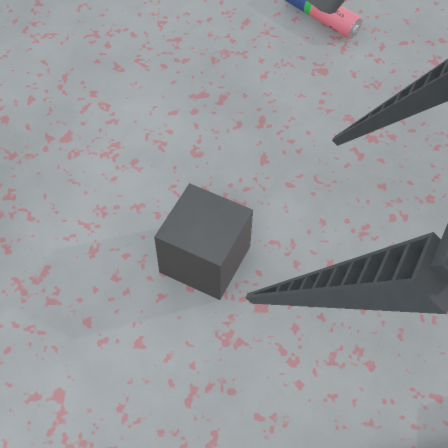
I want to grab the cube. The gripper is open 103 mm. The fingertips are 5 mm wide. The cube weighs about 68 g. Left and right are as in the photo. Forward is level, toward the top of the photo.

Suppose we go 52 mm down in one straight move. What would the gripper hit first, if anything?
Nothing
